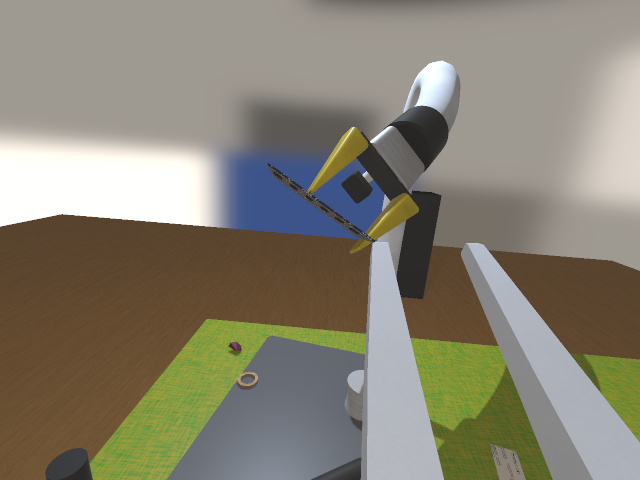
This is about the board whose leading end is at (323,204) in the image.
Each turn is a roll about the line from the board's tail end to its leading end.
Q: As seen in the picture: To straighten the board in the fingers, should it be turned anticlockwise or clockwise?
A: clockwise
